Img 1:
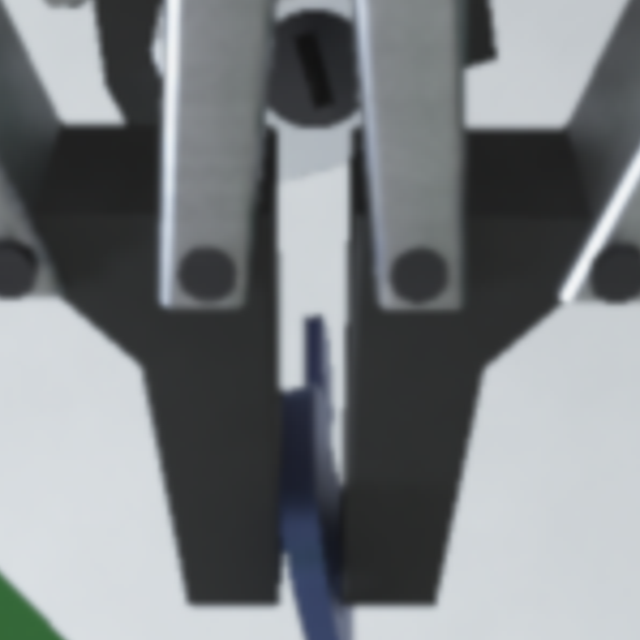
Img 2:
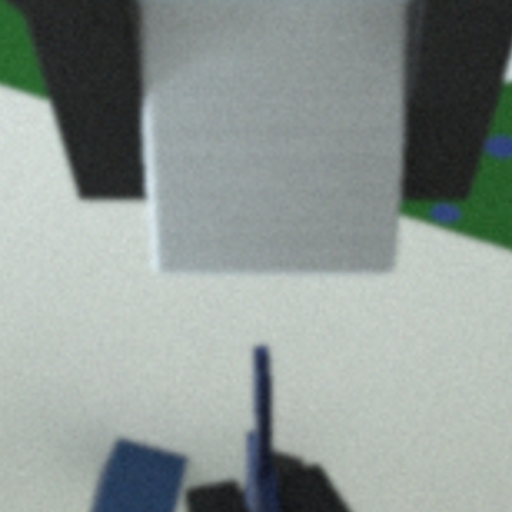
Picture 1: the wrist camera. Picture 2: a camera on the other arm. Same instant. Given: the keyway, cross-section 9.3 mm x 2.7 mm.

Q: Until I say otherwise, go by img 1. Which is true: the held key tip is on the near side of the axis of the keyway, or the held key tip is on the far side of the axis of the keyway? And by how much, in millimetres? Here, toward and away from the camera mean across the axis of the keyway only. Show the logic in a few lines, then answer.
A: Img 1: tip at (318, 331), keyway at (314, 70)
Img 2: tip at (261, 349), keyway at (295, 247)
Let g be the gap along the axis, d the offset away from img 1's camera, and s the offset to the right in img 1
s ≈ 0.5 mm
In img 1 it looks 28.3 mm out along the axis: 0.4 g + 0.92 d = 28.3
In img 2 it looks 16.3 mm out along the axis: 0.89 g - 0.43 d - 0.14 s = 16.3
Solving: g = 27.5 mm, d = 18.8 mm
=> far side, 18.8 mm
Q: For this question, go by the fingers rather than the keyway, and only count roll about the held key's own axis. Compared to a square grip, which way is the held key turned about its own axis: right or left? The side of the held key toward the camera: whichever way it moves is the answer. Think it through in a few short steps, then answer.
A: Across its tip, its midline runs from (308, 333) to (328, 330)
Square in the fingers, that would run from (308, 331) to (328, 331)
So it's rolled about 10° left
=> left
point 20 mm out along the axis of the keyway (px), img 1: (314, 149)
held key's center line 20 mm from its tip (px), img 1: (319, 440)
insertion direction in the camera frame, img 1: [0.00, -0.73, 0.68]
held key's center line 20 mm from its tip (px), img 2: (262, 448)
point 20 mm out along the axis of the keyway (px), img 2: (294, 374)
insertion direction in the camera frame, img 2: [0.00, -0.90, -0.44]
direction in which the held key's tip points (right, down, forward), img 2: [0.00, -0.89, -0.46]
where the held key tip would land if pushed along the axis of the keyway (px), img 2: (260, 192)
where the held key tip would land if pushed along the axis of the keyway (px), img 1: (318, 213)
